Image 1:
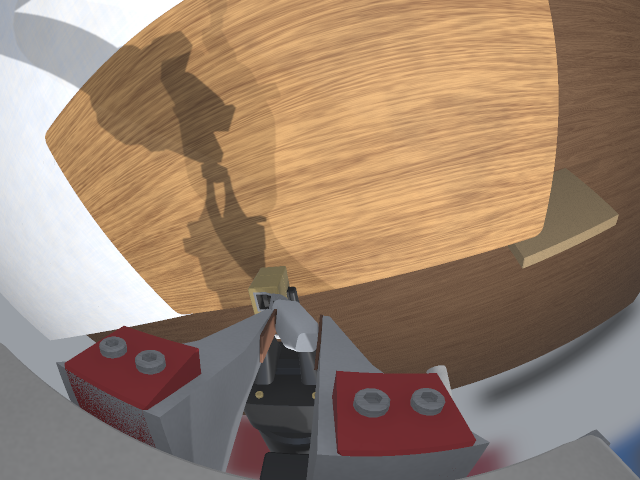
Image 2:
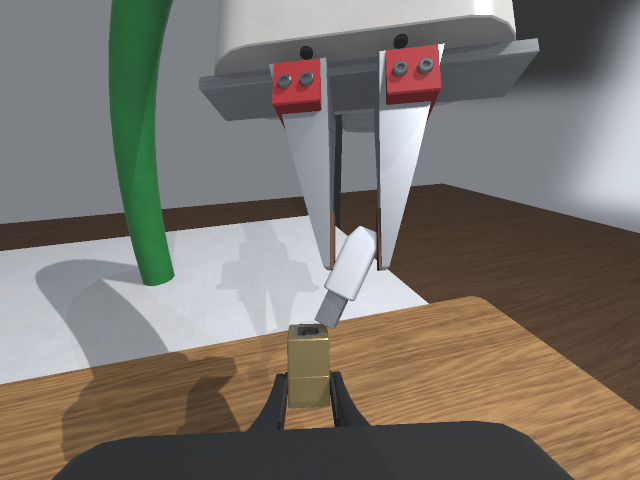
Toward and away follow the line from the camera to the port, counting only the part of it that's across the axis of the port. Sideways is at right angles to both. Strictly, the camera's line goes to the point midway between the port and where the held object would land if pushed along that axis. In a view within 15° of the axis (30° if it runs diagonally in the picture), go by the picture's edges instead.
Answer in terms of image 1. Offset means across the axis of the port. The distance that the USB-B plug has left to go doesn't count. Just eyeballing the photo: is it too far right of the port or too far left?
It's too far right.
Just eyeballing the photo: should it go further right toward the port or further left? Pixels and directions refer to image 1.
It should go further left.
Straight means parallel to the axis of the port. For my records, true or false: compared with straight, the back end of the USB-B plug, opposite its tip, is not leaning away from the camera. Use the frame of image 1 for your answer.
True
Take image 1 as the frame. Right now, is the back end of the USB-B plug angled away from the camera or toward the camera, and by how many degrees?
Toward the camera, 19 degrees
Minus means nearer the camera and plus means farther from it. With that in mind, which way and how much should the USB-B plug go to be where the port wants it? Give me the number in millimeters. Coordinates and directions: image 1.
+4 mm
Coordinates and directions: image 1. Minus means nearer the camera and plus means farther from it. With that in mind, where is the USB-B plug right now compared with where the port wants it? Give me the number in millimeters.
-4 mm
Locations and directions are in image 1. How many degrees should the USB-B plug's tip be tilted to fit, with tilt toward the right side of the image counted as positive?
20°
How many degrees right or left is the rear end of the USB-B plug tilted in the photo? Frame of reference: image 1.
20° right.
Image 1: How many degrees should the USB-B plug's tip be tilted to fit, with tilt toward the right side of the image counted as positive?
20°
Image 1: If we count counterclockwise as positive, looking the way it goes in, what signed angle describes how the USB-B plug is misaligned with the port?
-22°
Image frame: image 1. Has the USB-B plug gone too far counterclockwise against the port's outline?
No
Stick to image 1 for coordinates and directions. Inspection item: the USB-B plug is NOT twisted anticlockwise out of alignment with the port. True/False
True
